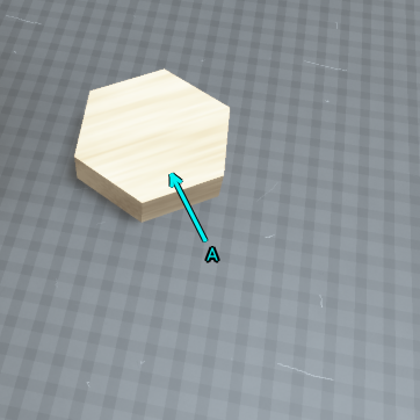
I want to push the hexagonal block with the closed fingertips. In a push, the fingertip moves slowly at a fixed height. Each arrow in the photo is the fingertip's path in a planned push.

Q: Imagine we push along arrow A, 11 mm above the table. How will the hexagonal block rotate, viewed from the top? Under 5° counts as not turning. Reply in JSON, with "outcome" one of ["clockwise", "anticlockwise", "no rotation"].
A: {"outcome": "no rotation"}
